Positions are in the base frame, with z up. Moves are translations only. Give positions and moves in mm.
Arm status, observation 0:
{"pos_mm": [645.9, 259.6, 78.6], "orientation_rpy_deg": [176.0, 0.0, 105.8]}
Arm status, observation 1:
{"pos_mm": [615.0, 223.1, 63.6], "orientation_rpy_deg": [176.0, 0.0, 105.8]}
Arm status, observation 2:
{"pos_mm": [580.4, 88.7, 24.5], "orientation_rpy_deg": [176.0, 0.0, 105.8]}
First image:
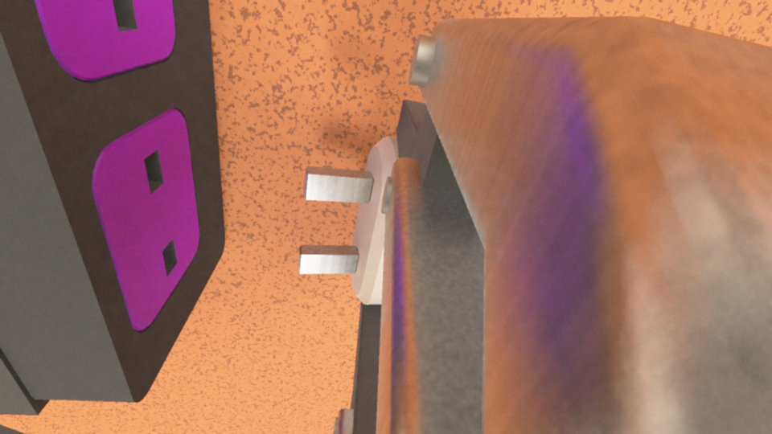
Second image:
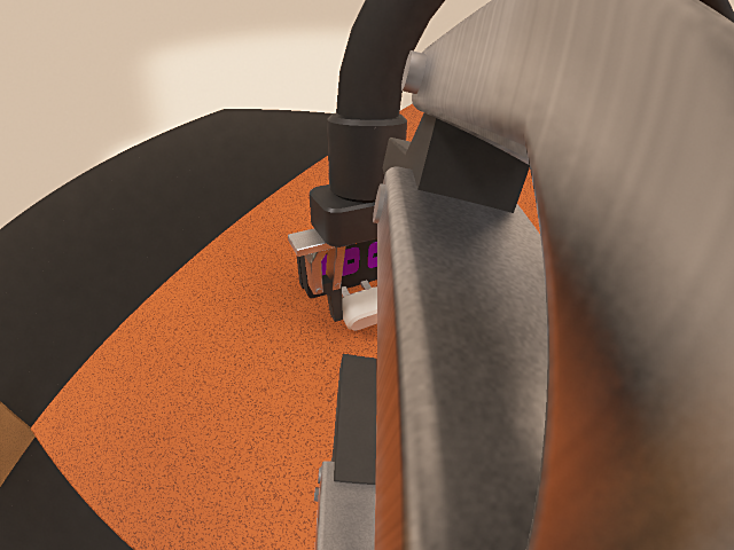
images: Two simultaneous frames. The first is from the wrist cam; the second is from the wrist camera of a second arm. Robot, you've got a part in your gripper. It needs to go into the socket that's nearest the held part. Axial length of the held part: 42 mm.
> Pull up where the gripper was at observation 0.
[645.9, 259.6, 78.6]
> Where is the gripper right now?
[580.4, 88.7, 24.5]
